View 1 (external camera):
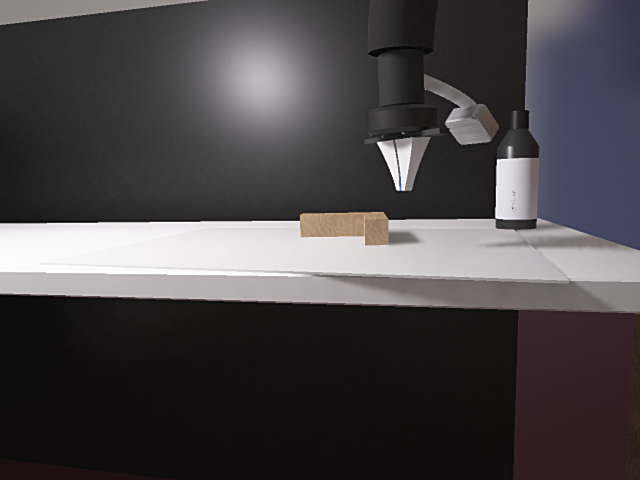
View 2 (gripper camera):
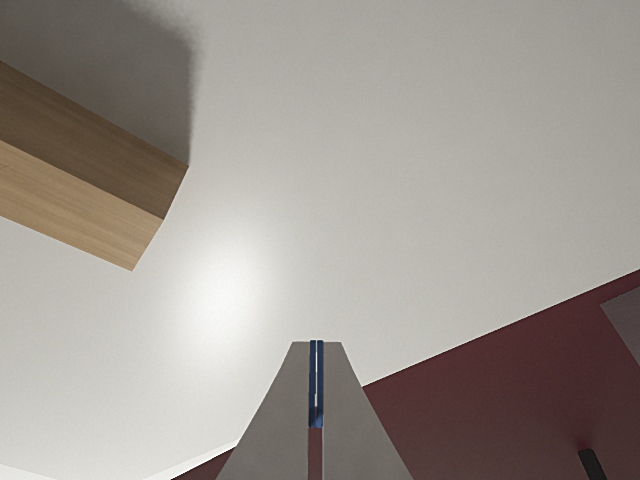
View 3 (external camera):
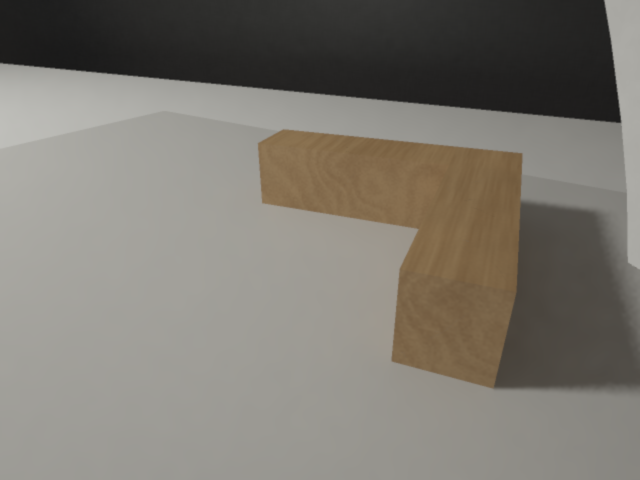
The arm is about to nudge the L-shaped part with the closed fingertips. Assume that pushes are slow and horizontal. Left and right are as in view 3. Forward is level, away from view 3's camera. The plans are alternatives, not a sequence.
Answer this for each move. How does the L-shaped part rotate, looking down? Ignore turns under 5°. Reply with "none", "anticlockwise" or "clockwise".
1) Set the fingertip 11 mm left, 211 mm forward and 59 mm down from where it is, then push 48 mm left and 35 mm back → anticlockwise
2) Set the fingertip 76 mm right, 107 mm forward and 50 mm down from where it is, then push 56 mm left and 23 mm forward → none
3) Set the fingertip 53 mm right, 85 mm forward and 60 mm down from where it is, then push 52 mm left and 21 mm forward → clockwise
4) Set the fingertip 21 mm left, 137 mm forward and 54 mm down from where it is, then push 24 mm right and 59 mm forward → clockwise
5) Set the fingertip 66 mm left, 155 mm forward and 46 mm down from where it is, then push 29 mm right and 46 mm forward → clockwise
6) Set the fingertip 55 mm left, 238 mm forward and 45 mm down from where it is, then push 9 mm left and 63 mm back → anticlockwise
